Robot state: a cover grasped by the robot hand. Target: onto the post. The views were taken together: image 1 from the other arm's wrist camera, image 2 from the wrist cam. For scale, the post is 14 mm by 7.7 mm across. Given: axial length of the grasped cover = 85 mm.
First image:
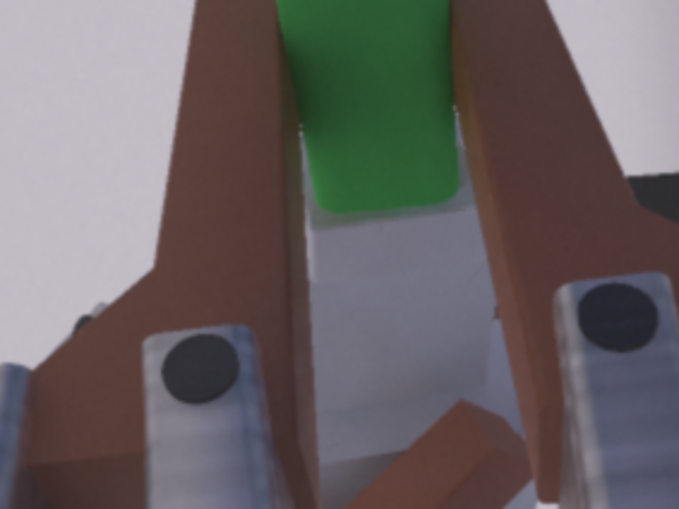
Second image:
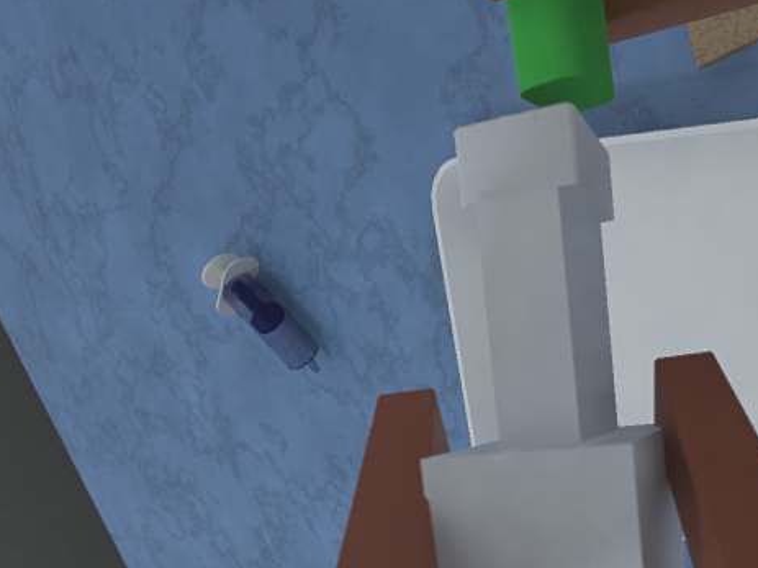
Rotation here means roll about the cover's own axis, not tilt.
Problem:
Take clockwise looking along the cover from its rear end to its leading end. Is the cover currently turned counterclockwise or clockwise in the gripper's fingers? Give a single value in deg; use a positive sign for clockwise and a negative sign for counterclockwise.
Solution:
-16
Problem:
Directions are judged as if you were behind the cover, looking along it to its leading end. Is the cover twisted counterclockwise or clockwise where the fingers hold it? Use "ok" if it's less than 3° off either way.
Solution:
Counterclockwise
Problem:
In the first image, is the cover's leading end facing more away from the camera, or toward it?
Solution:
Toward
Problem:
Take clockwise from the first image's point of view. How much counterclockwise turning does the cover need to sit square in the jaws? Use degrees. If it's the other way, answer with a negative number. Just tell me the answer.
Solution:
16
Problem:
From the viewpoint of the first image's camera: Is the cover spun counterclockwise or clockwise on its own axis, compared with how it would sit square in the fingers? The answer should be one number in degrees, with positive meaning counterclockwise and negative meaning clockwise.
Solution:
-16
